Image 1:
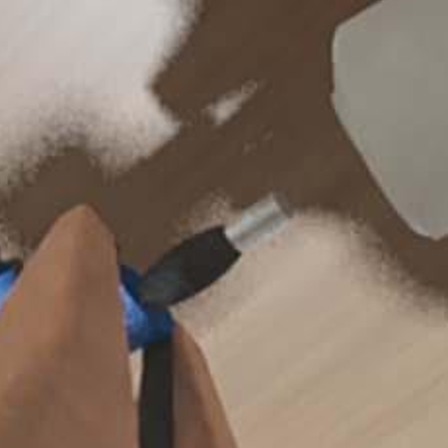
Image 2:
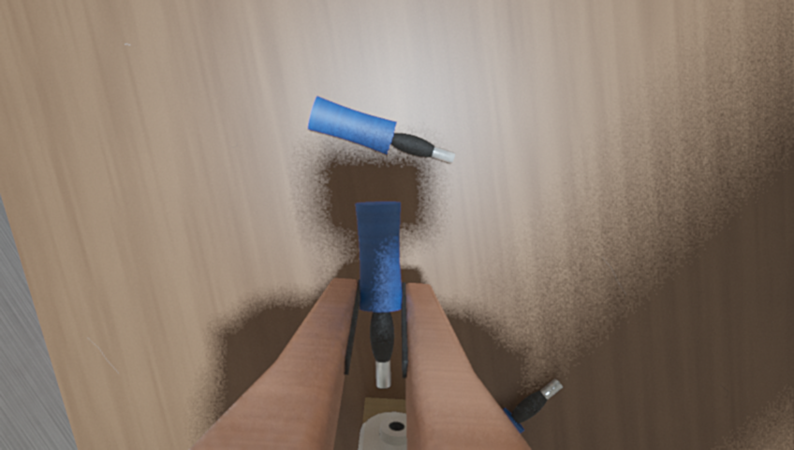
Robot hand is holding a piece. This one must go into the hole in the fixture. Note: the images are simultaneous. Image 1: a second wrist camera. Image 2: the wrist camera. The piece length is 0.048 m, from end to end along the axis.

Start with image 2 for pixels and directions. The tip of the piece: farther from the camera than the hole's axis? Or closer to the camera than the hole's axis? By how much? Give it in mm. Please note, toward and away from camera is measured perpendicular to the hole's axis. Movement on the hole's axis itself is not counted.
0.2 mm farther
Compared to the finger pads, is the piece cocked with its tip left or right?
Right
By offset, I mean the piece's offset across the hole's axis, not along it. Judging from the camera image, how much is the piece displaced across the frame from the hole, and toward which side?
4.3 mm toward the left
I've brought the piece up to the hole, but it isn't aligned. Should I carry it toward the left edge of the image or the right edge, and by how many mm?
The right edge, 4.3 mm
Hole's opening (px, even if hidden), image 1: (353, 128)
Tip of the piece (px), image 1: (283, 205)
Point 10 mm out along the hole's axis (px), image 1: (274, 172)
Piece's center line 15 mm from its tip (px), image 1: (183, 272)
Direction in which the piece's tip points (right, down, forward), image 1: [0.75, -0.55, -0.37]
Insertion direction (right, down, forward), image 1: [0.81, -0.47, -0.35]
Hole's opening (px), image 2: (396, 426)
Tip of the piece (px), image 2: (383, 384)
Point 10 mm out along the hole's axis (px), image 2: (399, 391)
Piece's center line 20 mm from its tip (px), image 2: (381, 311)
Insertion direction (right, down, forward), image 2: [-0.07, 0.98, 0.16]
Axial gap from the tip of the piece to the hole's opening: 11.4 mm
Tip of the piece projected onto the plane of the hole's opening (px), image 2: (380, 424)
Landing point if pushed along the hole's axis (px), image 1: (373, 157)
